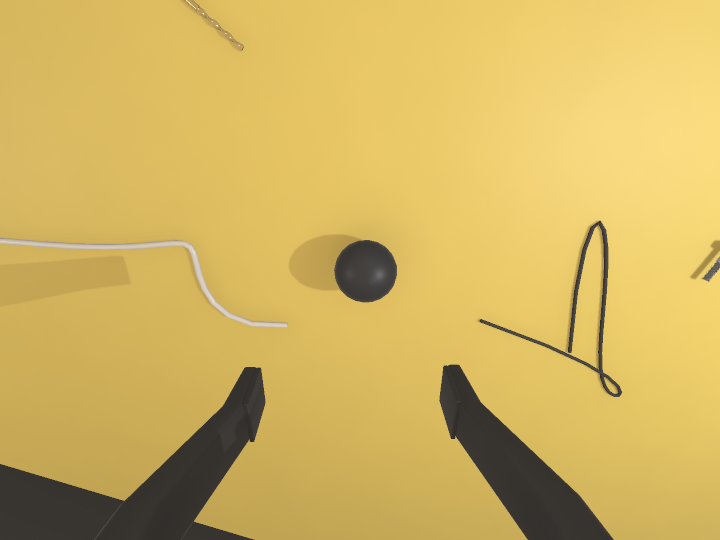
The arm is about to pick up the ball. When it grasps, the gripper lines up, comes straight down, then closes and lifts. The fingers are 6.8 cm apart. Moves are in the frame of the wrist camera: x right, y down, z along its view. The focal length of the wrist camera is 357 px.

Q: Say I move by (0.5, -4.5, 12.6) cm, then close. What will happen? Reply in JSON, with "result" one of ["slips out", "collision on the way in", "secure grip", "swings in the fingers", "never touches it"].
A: {"result": "secure grip"}
